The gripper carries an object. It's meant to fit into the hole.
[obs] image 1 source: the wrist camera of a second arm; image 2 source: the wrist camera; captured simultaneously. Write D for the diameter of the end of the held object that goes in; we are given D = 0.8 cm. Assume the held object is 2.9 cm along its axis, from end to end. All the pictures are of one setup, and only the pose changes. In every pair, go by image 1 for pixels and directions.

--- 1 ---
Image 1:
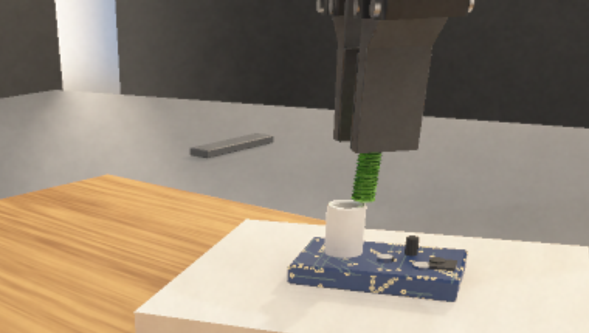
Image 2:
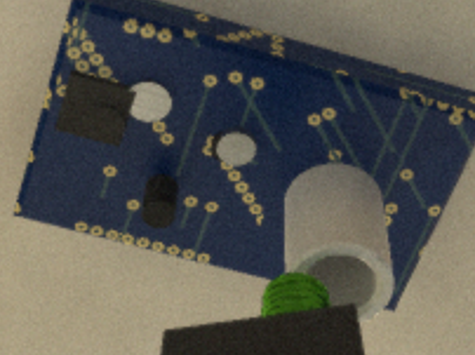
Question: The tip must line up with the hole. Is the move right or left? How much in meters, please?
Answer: Left, 0.005 m
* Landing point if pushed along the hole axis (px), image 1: [362, 203]

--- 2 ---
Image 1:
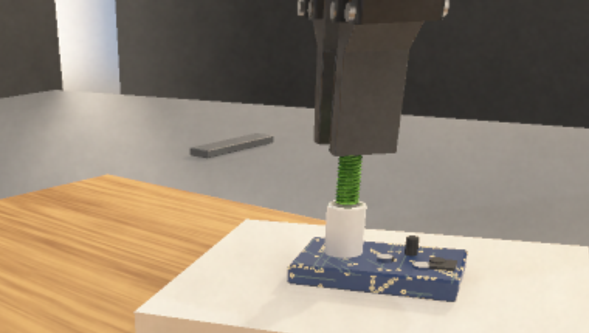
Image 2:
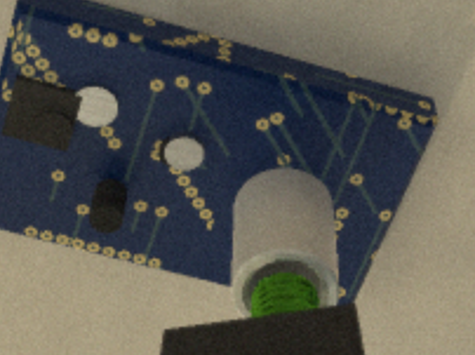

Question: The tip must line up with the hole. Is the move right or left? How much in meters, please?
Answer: 0.000 m

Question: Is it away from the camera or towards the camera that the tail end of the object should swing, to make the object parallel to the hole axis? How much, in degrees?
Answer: 0°
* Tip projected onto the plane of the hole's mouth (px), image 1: [346, 204]

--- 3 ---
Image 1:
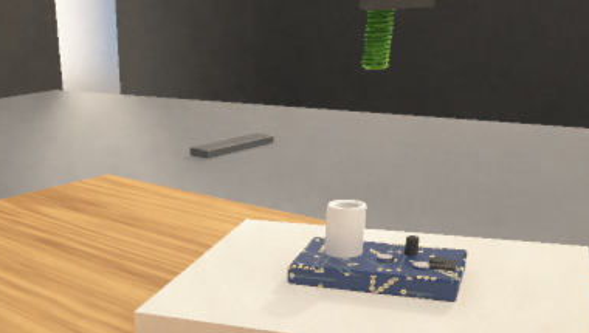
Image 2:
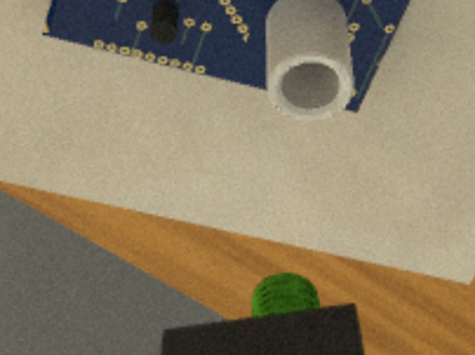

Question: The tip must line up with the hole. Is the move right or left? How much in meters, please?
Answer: Left, 0.005 m

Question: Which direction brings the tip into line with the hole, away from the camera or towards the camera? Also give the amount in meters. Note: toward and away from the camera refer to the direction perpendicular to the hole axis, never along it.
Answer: Away, 0.002 m

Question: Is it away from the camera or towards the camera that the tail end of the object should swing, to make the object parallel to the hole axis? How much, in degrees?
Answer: Away, 7°
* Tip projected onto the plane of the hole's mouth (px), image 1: [362, 205]

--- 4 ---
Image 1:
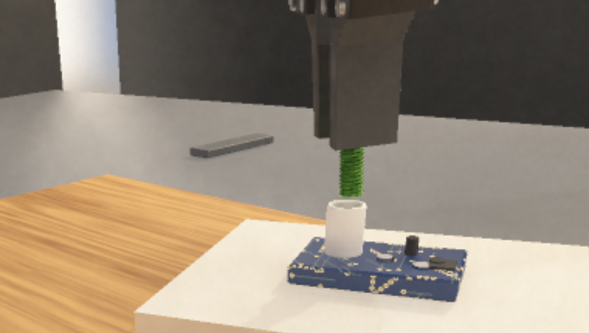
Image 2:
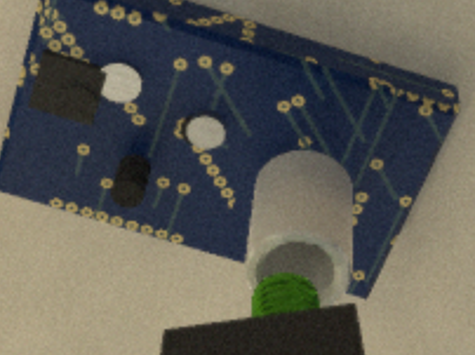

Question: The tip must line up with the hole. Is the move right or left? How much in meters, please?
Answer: Left, 0.001 m

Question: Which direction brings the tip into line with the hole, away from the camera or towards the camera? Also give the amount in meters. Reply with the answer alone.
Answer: Towards, 0.001 m

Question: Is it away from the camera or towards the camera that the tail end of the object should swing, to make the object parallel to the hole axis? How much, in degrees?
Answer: Away, 1°
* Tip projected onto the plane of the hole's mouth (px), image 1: [350, 203]

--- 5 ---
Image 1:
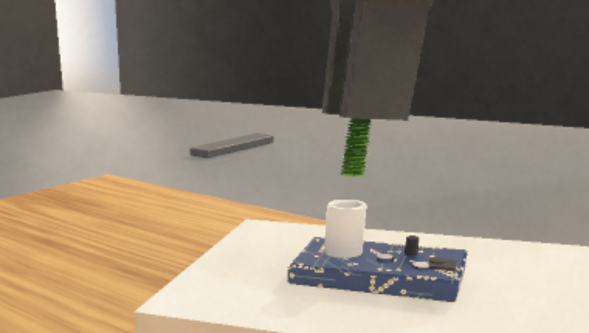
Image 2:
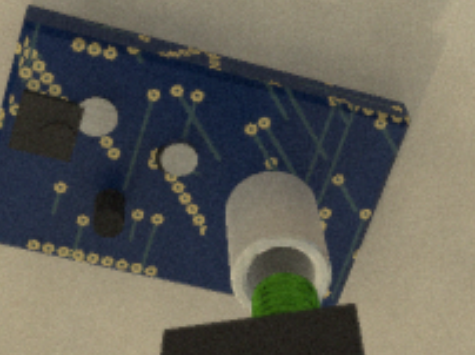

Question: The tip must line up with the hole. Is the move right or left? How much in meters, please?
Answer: Left, 0.001 m

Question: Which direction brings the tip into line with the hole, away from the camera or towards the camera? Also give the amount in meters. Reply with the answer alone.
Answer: Away, 0.004 m

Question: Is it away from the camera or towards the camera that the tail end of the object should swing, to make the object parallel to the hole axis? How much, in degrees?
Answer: Towards, 6°
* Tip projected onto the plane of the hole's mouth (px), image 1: [349, 207]
